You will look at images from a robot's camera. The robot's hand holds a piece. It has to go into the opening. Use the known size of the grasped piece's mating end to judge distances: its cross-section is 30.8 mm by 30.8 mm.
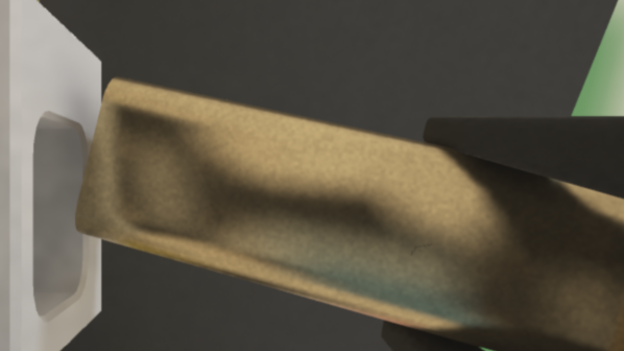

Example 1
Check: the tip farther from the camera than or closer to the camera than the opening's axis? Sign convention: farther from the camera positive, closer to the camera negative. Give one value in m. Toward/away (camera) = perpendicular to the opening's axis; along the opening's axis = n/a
0.0139

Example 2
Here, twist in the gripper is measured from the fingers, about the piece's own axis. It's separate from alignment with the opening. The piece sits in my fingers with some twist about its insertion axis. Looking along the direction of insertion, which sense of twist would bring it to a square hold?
Counterclockwise

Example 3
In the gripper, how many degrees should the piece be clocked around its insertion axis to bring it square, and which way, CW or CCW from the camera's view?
13° CCW

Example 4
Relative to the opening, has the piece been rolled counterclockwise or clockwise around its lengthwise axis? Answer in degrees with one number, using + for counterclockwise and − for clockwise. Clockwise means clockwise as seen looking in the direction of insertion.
-1

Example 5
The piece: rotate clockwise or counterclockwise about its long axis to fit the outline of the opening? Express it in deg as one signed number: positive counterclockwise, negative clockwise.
1

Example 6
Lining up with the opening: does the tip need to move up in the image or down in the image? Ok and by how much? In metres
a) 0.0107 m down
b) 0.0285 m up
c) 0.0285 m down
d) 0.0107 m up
a

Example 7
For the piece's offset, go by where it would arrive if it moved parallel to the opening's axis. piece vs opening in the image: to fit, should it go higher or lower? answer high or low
low

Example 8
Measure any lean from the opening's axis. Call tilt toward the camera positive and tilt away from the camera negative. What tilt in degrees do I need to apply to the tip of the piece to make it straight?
+7°
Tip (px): (115, 158)
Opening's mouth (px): (65, 213)
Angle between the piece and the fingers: 60°
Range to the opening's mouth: 10.9 cm
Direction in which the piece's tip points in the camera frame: [-0.94, -0.24, 0.23]
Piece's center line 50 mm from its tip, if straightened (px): (365, 157)
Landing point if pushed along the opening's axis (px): (84, 159)
